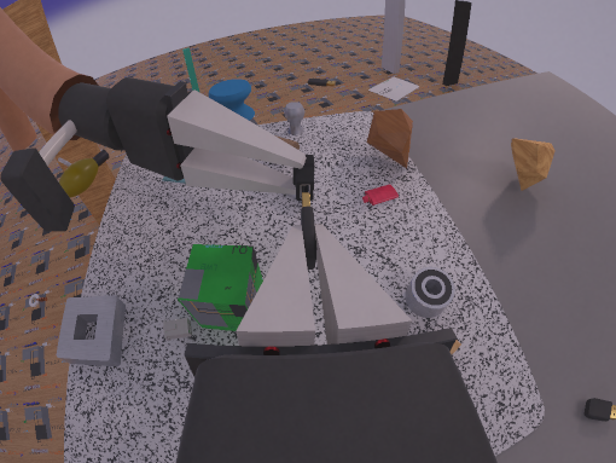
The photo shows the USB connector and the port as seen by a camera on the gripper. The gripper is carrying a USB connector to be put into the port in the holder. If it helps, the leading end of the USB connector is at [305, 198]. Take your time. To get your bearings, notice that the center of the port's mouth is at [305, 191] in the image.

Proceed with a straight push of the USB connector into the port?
Yes. It's lined up and straight, so guide it straight in.
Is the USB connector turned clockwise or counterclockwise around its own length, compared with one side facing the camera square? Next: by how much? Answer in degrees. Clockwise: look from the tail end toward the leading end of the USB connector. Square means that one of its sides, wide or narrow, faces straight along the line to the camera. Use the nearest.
Clockwise, 4°
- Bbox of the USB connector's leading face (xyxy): [301, 192, 309, 204]
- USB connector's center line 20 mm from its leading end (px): [307, 225]
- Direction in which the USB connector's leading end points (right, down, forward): [-0.01, -0.77, 0.64]
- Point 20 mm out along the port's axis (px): [306, 217]
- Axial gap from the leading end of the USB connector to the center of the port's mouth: 5.7 mm
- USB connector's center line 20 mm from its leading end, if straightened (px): [307, 225]
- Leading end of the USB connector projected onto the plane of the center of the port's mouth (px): [304, 191]
